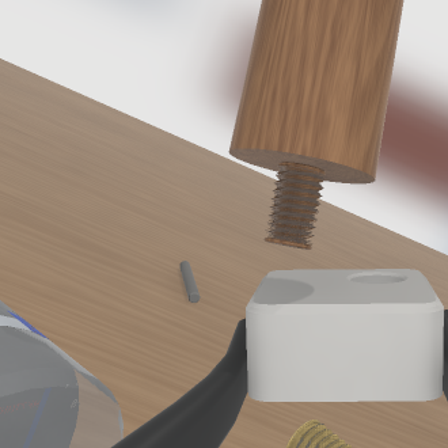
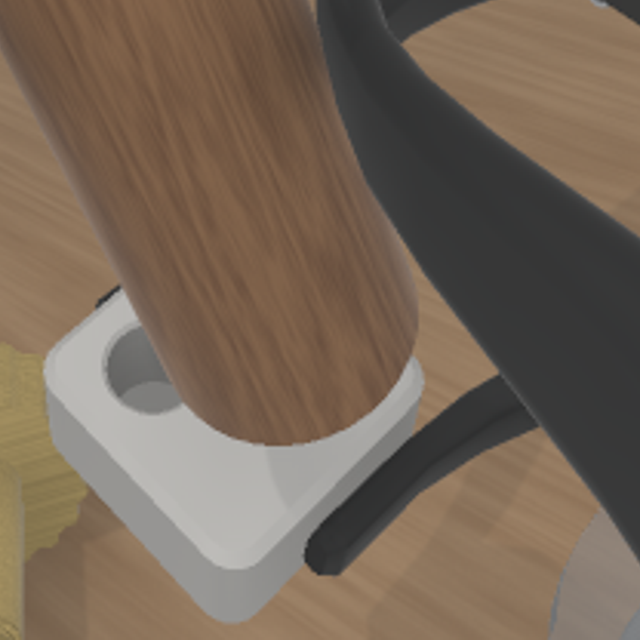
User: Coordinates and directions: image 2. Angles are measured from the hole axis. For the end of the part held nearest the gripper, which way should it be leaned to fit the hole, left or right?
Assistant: right
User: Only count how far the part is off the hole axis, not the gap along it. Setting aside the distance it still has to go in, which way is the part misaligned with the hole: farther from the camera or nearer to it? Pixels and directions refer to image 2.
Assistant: Nearer
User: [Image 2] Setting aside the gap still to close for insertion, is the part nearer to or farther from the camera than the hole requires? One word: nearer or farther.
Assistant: nearer
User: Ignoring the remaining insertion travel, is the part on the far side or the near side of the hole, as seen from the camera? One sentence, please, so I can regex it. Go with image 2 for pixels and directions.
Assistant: It is on the near side.
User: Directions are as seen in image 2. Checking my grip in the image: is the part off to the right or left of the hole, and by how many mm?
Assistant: Right, 20 mm
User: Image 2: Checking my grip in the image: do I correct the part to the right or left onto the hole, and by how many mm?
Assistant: Left, 20 mm
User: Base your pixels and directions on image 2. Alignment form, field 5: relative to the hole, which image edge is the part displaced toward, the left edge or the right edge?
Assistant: Right edge
